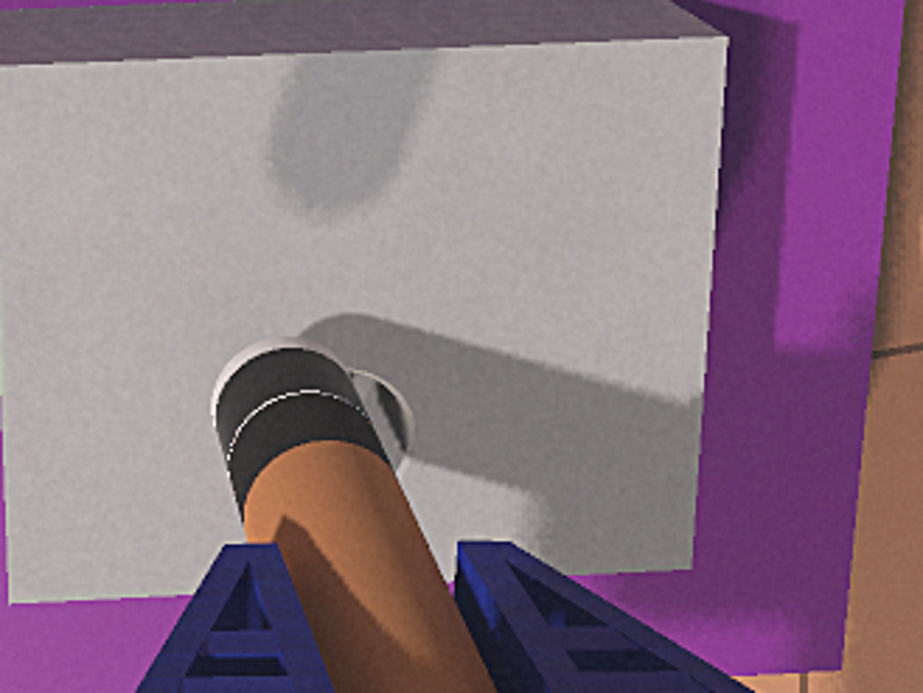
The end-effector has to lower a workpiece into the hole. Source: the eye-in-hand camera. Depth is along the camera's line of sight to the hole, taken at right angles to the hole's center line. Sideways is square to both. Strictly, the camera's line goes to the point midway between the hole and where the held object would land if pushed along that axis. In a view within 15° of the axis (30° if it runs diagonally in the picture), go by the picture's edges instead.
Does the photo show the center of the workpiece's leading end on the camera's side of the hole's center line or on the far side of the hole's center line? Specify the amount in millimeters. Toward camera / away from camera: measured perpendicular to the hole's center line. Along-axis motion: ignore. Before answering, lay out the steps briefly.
Tip at [282, 400], hole at [337, 441]
Gap along the axis ≈ 8.1 mm
Pushed straight in, it lands at [263, 351]
Its miss has a component of 110.1 px towards the camera
Scale that way ≈ 11.53 px/mm
Offset = 110.1 / 11.53 = 9.5 mm
Answer: camera's side, 9.5 mm

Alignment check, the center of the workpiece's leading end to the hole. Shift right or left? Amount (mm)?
right, 2.8 mm
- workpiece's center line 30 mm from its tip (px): [374, 650]
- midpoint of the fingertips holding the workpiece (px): [364, 588]
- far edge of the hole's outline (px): [361, 501]
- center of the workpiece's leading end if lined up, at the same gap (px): [360, 494]
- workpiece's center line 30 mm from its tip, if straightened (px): [375, 651]
